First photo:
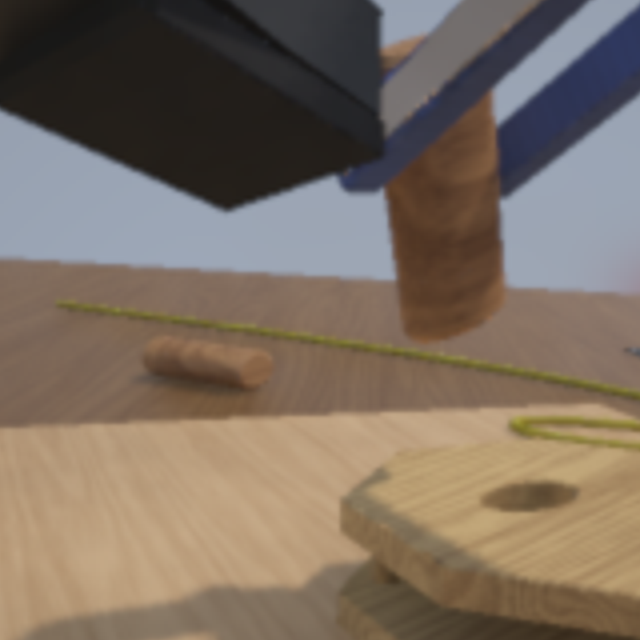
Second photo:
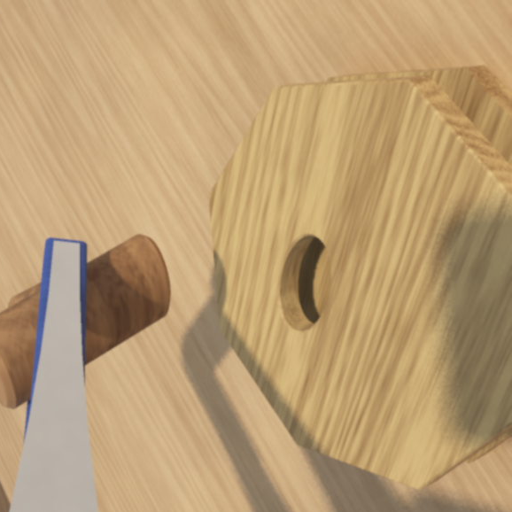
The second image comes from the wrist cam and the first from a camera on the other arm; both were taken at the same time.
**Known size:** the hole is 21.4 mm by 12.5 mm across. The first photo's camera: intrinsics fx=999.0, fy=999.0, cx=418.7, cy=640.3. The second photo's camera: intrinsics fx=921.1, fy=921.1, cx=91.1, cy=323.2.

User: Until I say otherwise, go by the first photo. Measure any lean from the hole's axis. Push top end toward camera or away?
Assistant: away
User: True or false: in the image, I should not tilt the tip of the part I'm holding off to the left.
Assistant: False
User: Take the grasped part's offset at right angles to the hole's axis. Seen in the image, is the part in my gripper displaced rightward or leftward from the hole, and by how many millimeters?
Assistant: Leftward, 14 mm
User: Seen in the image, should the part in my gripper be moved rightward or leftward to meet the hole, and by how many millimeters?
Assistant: Rightward, 14 mm
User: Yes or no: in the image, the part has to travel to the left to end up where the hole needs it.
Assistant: No
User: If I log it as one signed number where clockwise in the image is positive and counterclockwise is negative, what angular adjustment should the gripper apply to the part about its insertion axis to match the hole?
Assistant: -2.7°
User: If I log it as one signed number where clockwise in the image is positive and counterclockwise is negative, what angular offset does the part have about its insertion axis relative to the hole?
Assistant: 2.7°
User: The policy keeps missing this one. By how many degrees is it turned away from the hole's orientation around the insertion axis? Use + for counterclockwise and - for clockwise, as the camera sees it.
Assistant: -2.7°
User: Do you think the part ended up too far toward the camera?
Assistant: No
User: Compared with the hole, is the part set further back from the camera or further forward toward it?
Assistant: Further back
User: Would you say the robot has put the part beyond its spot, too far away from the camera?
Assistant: Yes
